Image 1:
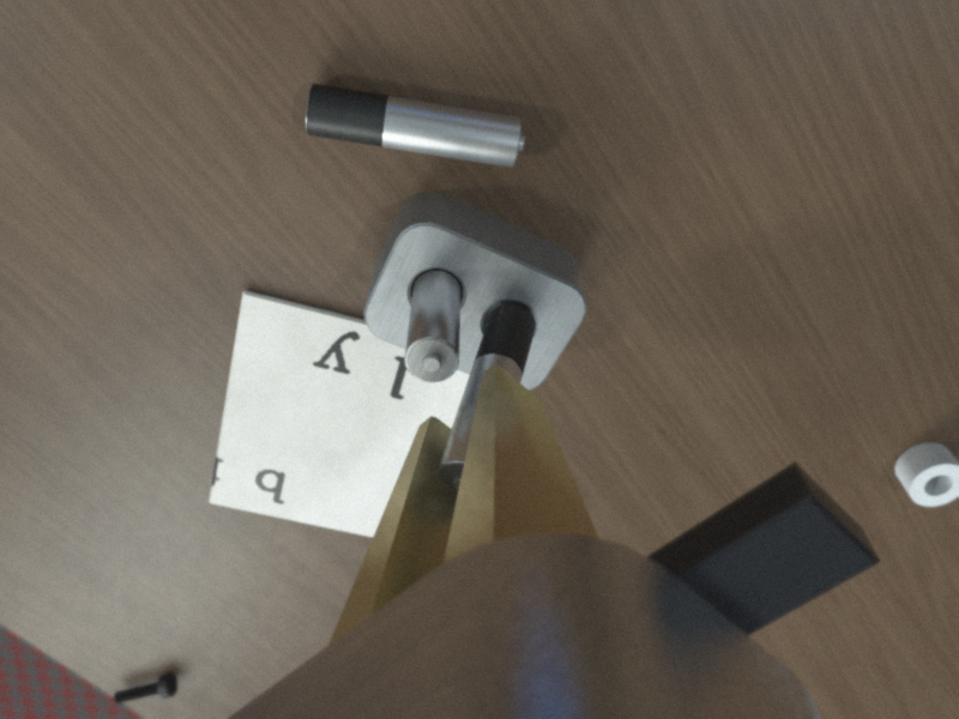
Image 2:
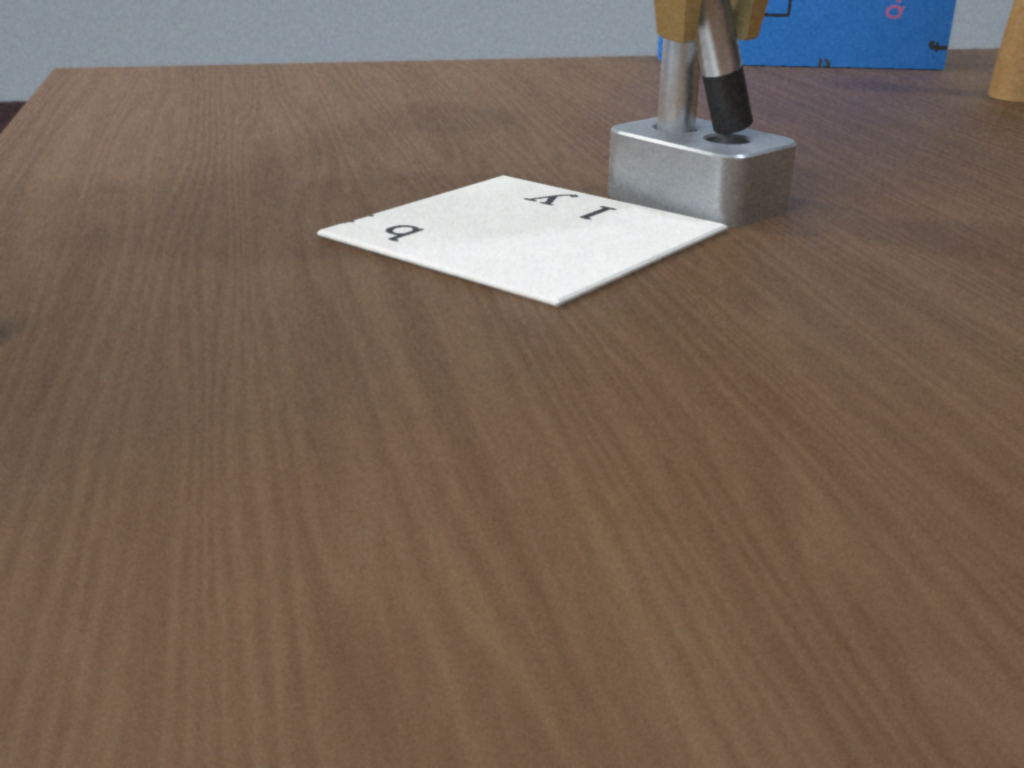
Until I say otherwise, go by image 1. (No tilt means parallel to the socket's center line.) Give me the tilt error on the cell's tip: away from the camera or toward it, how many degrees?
Toward the camera, 12°
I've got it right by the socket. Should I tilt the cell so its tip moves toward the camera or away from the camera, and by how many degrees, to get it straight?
Tip away from the camera, 12°
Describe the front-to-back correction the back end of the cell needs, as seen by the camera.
Leaning toward the camera
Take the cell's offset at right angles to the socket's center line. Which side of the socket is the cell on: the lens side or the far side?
the lens side
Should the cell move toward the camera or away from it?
away
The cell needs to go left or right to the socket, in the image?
Left
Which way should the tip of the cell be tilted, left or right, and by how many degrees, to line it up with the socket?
Left, 15 degrees
